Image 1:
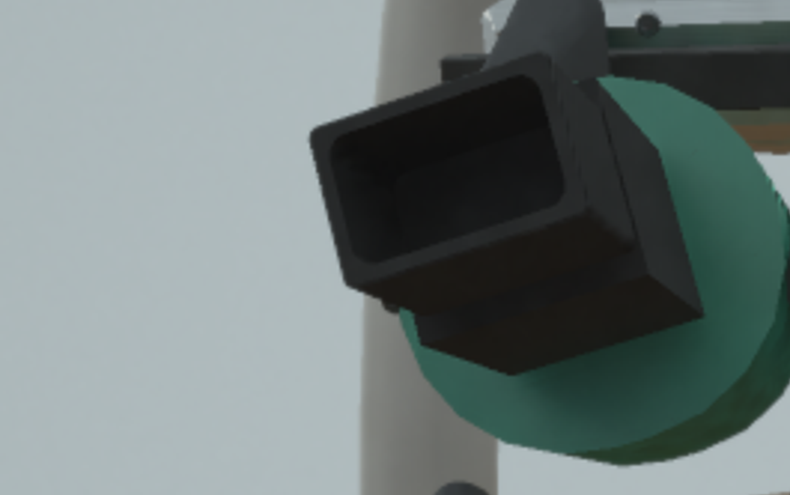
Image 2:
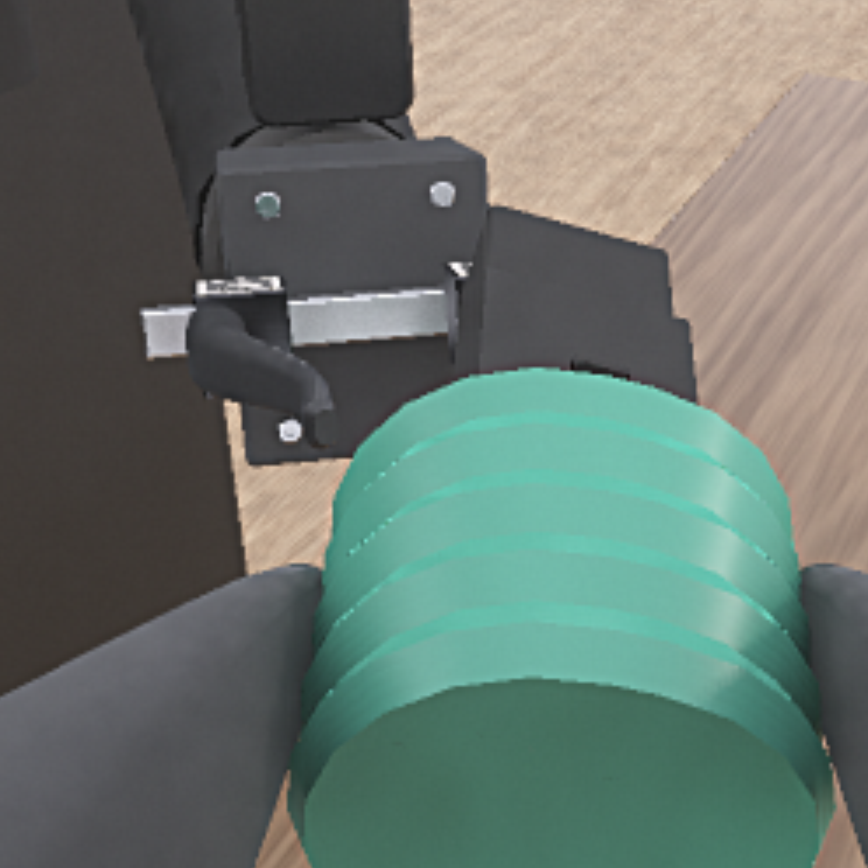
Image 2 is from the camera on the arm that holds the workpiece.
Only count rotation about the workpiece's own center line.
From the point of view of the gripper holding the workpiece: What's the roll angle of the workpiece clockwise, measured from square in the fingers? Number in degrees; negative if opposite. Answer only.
17
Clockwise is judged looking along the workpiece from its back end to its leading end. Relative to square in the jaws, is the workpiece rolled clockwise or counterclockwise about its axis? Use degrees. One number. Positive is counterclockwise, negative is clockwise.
-17
